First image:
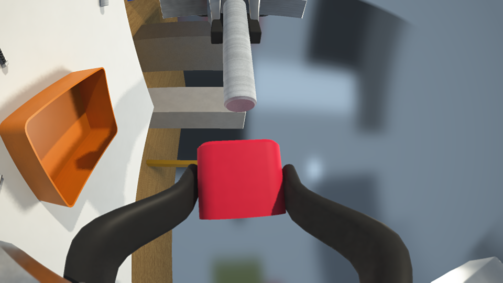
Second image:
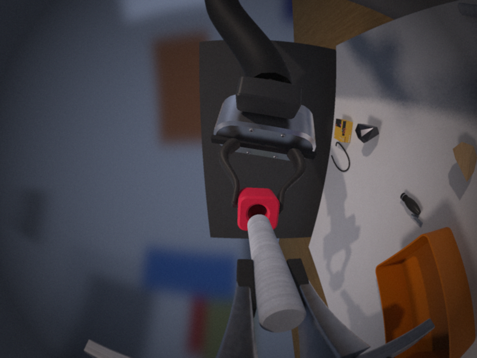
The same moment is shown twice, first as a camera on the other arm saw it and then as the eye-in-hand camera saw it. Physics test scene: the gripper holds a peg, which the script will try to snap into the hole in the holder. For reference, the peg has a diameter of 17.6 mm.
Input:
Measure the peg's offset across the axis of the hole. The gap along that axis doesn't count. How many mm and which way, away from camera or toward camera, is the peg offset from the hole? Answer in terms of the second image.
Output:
1 mm toward the camera.
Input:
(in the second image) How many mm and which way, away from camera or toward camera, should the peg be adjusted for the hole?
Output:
1 mm away from the camera.
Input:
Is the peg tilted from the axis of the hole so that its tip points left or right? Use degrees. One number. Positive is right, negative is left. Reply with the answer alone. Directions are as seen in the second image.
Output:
-1
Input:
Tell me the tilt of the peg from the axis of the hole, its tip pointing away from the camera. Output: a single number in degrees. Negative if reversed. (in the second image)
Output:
1
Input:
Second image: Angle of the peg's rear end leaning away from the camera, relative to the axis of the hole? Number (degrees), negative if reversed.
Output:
-1
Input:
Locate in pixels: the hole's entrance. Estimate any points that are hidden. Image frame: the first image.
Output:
[239, 149]
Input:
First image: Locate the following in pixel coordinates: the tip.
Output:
[240, 106]
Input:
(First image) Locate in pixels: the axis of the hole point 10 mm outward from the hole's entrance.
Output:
[238, 130]
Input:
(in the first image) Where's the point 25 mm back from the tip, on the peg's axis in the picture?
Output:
[238, 68]
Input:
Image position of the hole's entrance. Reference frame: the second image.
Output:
[257, 214]
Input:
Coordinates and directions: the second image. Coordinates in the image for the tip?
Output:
[258, 224]
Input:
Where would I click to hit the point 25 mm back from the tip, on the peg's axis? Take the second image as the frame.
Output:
[262, 239]
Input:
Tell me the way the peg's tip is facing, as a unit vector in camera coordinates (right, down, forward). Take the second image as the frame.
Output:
[-0.01, -0.18, 0.98]
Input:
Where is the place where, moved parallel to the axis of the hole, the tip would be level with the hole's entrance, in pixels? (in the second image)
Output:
[255, 213]
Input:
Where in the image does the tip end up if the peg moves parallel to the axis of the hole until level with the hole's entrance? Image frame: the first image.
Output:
[243, 148]
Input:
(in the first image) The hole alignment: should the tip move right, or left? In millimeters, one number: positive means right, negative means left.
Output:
-2
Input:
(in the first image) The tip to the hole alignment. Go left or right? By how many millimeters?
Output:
2 mm left
